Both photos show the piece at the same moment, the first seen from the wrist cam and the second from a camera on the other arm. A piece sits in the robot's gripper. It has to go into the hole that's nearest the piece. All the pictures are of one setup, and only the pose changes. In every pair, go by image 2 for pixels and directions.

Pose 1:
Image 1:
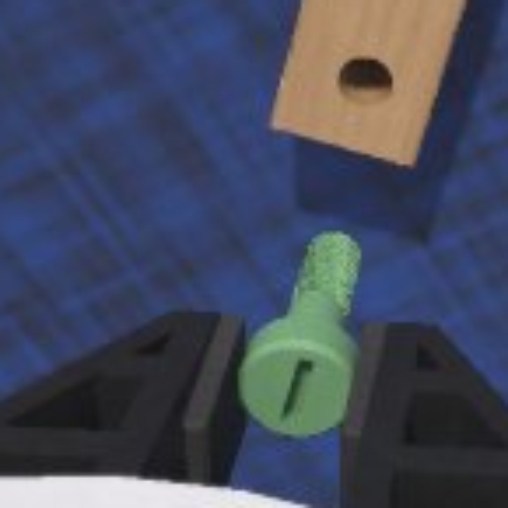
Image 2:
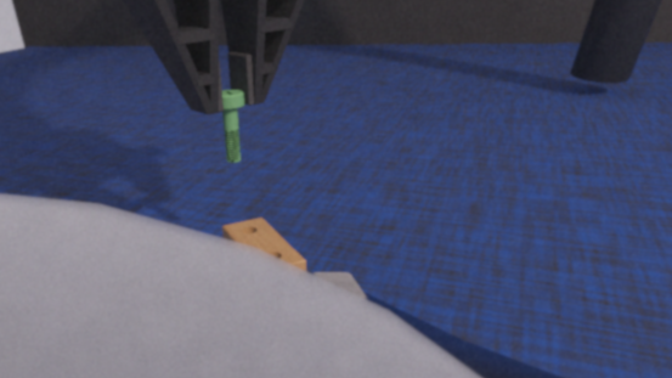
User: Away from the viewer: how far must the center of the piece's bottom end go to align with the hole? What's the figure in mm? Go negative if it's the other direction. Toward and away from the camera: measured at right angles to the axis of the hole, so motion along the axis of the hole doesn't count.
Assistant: -6.9
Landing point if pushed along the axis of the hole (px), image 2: [238, 224]

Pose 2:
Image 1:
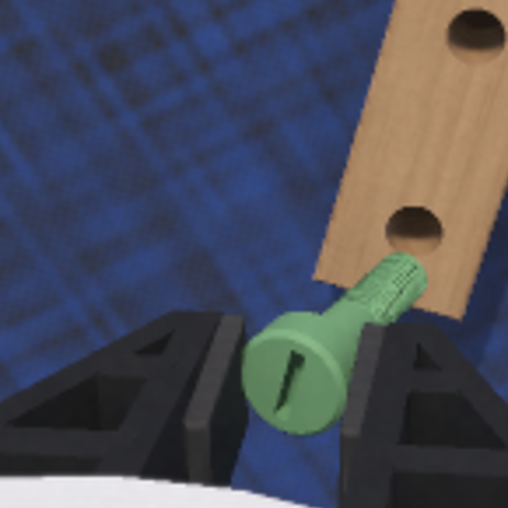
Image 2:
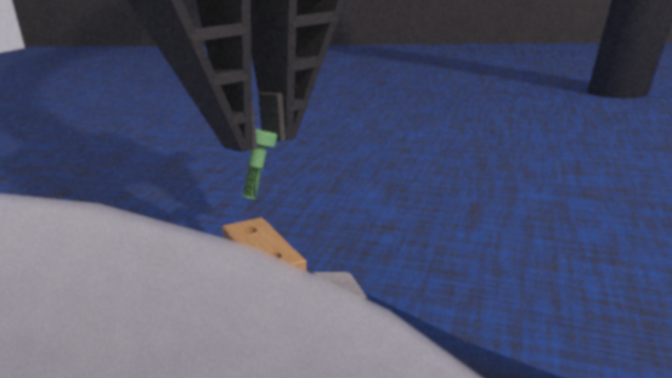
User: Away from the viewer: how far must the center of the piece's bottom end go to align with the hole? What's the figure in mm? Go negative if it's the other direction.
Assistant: 1.4
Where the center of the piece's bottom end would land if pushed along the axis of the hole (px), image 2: [251, 231]

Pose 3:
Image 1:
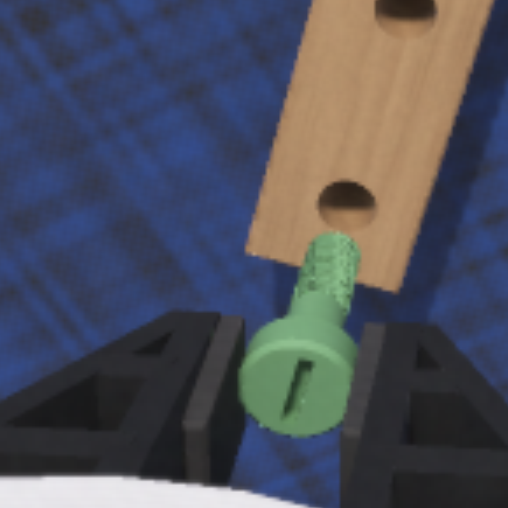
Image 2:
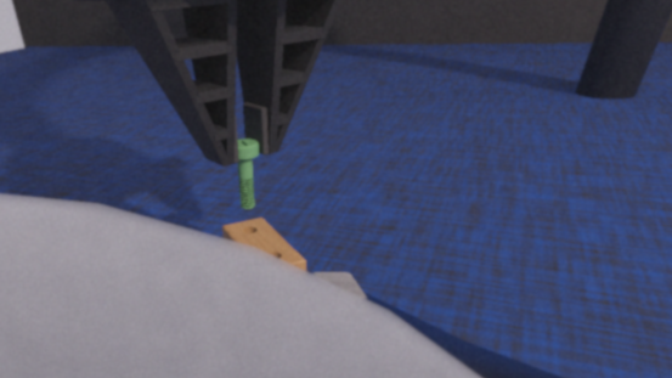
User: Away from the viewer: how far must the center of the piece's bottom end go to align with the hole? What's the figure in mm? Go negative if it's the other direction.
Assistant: 0.0
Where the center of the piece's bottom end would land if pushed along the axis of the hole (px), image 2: [249, 230]

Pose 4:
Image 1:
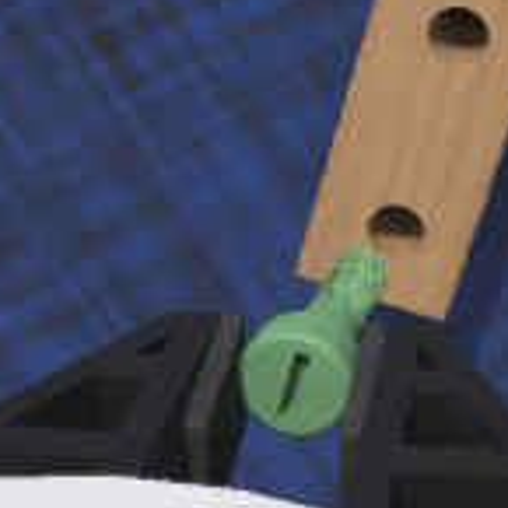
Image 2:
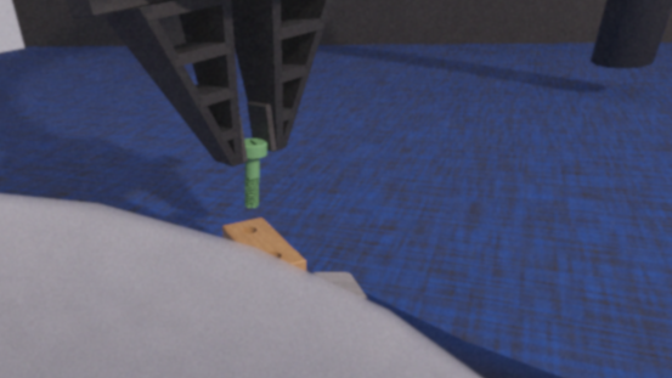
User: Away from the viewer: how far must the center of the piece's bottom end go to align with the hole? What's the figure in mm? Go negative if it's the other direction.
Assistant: -0.8
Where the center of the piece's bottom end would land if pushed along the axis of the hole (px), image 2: [252, 229]

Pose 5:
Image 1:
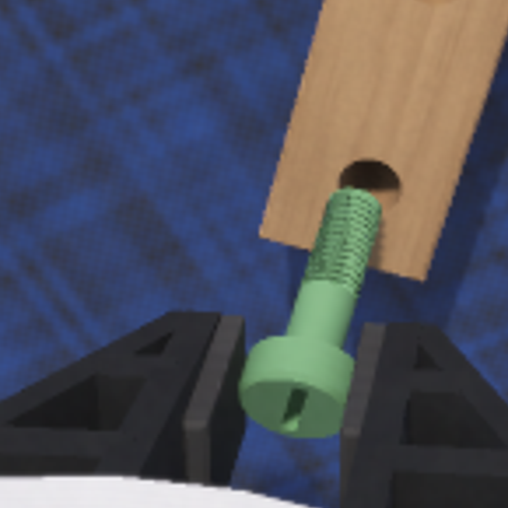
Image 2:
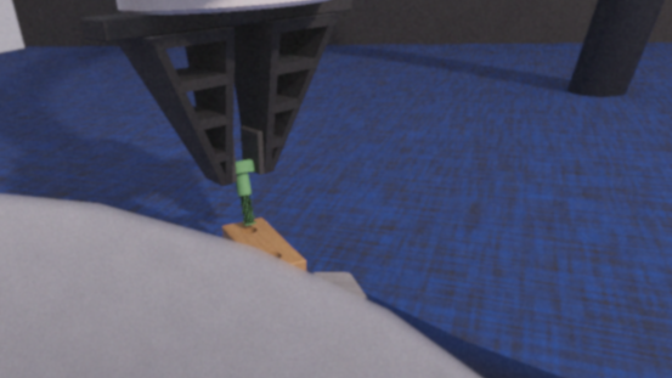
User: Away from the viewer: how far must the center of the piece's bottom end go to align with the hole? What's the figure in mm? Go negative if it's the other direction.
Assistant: -1.7
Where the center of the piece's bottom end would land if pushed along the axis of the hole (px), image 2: [250, 228]

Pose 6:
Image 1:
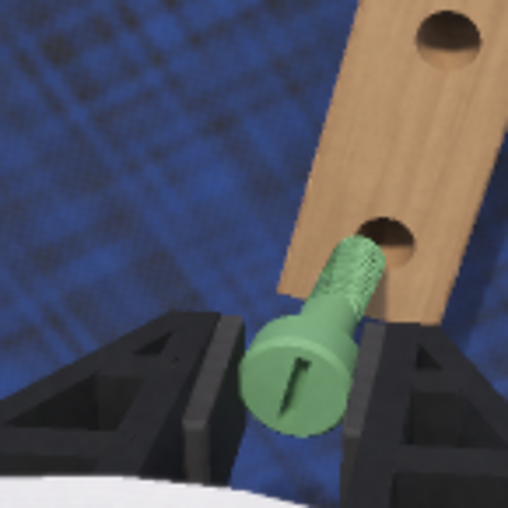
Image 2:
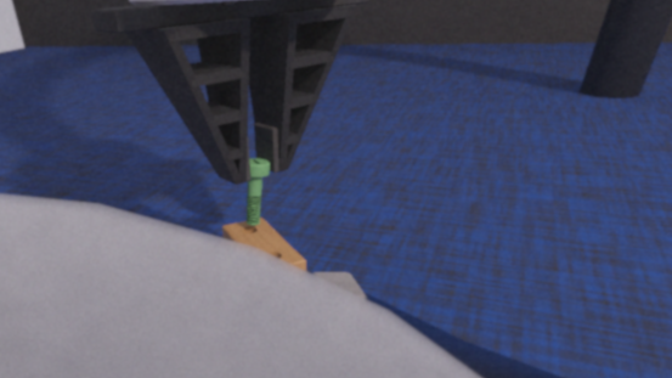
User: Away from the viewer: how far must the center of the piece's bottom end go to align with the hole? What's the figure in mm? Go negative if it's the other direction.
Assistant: -1.9
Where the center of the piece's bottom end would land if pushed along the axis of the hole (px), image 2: [253, 228]
